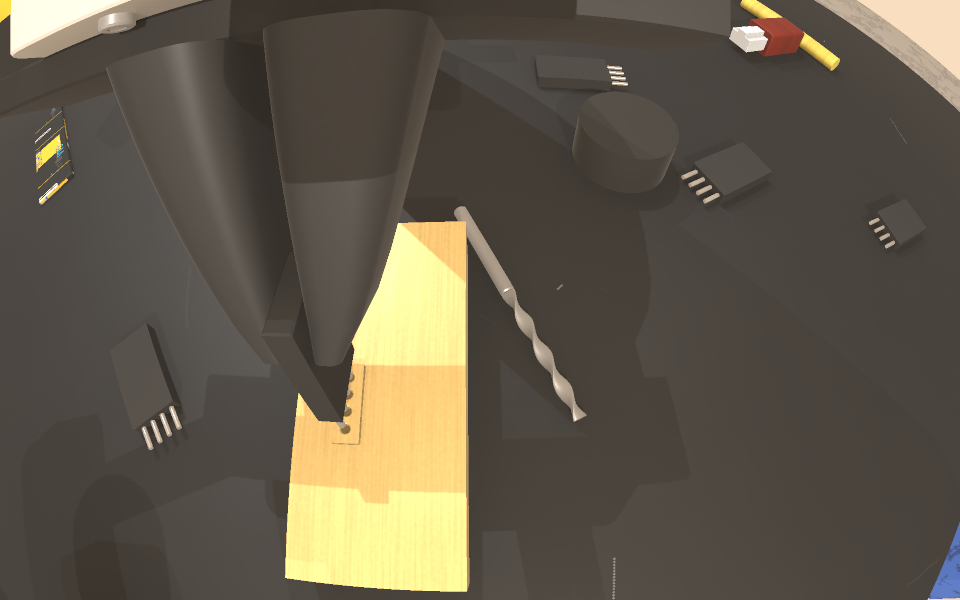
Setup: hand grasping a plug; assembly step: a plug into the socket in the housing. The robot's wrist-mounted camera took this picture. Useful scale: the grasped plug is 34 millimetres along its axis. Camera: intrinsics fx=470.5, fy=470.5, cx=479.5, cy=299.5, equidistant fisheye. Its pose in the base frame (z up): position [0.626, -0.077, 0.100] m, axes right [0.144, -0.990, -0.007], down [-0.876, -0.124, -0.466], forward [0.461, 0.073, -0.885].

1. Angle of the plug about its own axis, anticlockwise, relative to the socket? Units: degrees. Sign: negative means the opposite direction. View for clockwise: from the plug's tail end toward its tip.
-1

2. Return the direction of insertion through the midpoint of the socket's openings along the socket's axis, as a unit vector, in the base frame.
[0.00, 0.00, -1.00]

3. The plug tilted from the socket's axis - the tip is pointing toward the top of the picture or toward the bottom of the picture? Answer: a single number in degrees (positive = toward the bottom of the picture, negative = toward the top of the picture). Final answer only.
+10

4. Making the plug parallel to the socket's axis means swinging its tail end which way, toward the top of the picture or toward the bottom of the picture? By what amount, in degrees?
down, 10 degrees

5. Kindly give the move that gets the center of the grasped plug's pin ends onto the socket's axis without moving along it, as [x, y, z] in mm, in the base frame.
[-0.1, 0.0, 0.0]

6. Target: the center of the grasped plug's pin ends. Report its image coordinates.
[345, 400]

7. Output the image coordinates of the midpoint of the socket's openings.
[347, 402]

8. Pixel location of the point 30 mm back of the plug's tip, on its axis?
[297, 305]

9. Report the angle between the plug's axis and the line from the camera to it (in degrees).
30 degrees

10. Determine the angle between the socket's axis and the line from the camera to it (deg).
22 degrees

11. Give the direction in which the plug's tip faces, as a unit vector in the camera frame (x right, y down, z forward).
[0.00, 0.62, 0.79]

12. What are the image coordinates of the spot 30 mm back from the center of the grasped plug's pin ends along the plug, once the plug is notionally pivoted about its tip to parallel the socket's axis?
[288, 339]

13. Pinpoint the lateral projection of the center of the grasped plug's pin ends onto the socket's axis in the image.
[345, 400]

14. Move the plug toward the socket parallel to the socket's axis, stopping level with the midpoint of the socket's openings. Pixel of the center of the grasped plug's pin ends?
[347, 401]

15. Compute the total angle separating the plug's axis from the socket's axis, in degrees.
10 degrees
